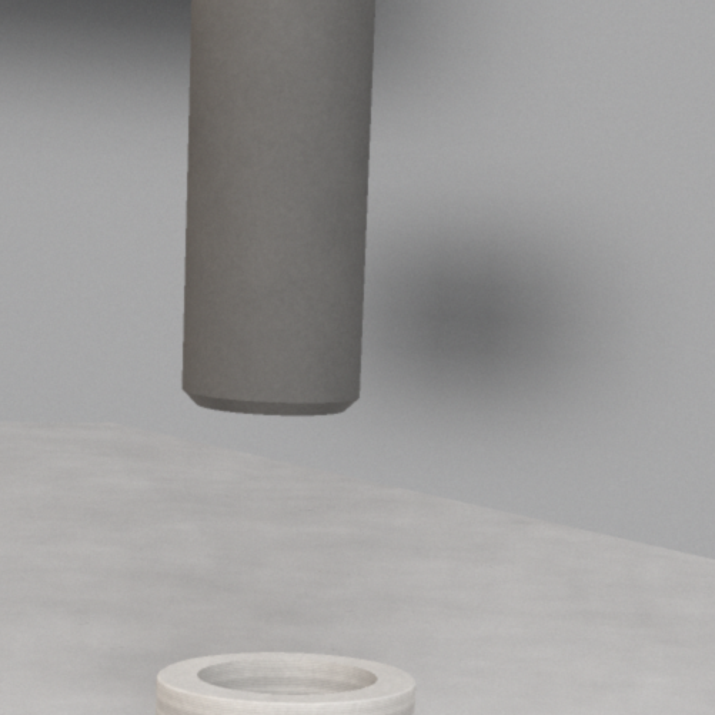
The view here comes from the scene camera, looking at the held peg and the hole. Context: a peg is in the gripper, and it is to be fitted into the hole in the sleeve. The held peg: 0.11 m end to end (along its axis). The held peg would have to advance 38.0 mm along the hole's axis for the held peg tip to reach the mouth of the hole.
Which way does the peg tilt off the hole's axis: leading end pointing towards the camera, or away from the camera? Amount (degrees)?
2 degrees away
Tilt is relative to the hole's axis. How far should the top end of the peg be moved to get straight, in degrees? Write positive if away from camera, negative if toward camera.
+2°
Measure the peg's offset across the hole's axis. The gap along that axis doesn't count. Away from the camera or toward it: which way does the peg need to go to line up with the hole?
toward
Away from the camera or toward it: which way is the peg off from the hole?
away
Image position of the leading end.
[271, 406]
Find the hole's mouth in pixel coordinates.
[288, 676]
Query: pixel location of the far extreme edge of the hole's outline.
[288, 659]
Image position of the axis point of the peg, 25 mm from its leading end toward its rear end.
[277, 227]
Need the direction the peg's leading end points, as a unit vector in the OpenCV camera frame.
[-0.07, 0.98, 0.17]
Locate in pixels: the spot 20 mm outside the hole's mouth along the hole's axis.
[293, 536]
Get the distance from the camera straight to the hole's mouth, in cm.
29.5 cm
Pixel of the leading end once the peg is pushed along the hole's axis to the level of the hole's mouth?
[261, 672]
